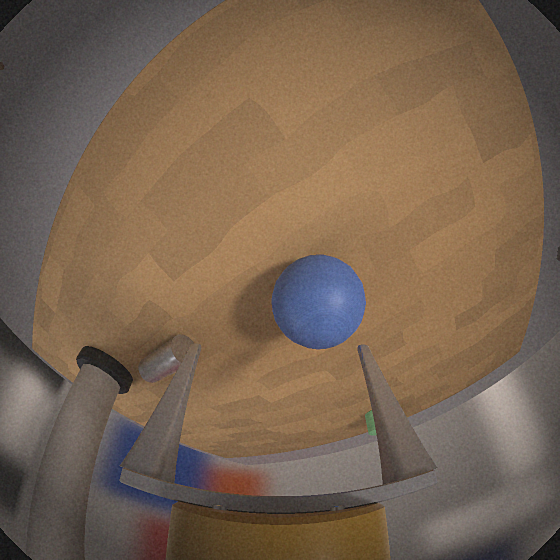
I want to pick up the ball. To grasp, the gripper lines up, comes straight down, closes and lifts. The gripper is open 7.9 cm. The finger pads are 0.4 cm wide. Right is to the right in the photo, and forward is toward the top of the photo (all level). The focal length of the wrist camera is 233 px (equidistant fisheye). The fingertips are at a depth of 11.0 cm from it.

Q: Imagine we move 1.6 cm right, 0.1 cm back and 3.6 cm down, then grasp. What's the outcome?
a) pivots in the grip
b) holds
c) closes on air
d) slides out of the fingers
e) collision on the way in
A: b

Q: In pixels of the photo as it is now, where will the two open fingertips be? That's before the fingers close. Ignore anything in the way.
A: [241, 302] and [367, 302]

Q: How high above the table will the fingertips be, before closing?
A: 2.8 cm
